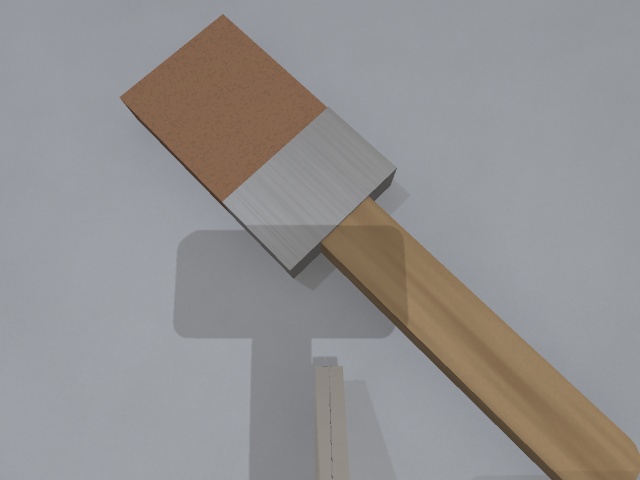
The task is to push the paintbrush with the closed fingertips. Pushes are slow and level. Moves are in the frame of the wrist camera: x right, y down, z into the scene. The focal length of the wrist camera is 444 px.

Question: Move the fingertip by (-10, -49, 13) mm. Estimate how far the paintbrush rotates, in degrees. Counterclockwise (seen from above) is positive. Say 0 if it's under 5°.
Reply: -9

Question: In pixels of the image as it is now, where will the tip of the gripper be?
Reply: (293, 193)

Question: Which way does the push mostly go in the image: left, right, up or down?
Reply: up

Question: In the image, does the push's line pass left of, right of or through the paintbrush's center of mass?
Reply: Left of it
